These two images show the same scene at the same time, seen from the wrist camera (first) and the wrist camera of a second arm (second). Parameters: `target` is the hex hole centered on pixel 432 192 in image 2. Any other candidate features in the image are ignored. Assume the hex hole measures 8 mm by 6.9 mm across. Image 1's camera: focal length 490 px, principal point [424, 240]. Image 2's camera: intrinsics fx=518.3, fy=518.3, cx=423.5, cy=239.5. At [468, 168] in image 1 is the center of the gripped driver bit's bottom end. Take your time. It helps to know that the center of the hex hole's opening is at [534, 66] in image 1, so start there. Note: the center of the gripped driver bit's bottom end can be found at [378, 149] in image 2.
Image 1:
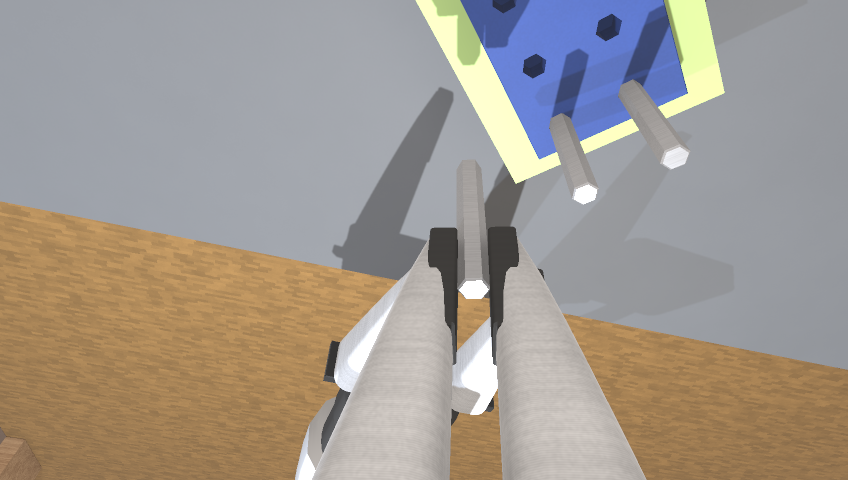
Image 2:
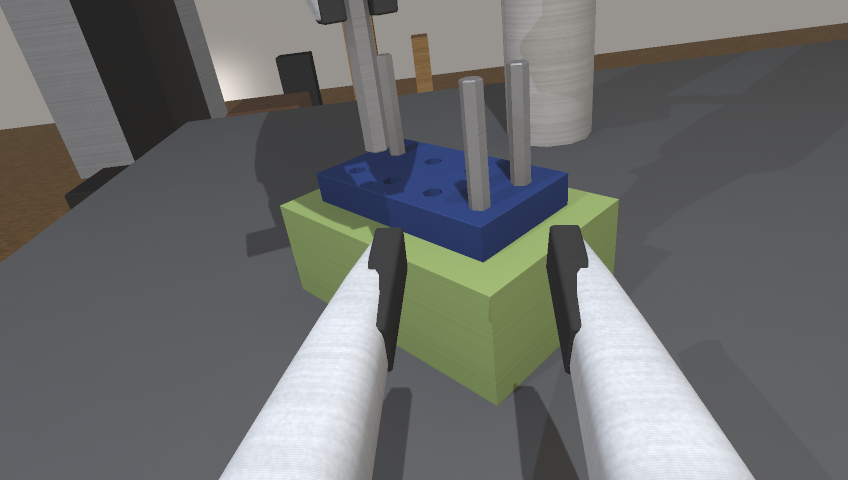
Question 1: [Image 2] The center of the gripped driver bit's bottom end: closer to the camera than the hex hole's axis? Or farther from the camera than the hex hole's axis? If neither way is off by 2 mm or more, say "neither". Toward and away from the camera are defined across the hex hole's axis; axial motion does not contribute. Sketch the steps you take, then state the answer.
Image 2: tip at [378, 149], hex hole at [432, 192]
Image 1: tip at [468, 168], hex hole at [534, 66]
Let g be the gap along the axis, d the offset away from image 2's camera, and s the offset to the right in image 2
s ≈ -16.0 mm
In image 2 it looks 14.9 mm out along the axis: 0.92 g + 0.4 d + 0.02 s = 14.9
In image 1 it looks 20.1 mm out along the axis: 0.37 g - 0.75 d + 0.55 s = 20.1
Solving: g = 27.4 mm, d = -25.0 mm
Answer: closer
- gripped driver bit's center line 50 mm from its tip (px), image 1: [473, 283]
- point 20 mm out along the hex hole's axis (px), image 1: [543, 91]
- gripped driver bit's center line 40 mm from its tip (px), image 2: [354, 6]
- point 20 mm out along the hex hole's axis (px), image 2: [426, 140]
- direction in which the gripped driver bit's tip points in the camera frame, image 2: [0.12, 0.87, 0.48]
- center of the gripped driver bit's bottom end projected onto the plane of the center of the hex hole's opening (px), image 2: [391, 228]
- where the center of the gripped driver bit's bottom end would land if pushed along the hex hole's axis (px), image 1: [467, 127]

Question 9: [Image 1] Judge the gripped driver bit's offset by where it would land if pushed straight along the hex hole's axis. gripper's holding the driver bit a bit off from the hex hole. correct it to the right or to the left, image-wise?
to the right

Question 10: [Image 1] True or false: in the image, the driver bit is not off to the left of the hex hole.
False
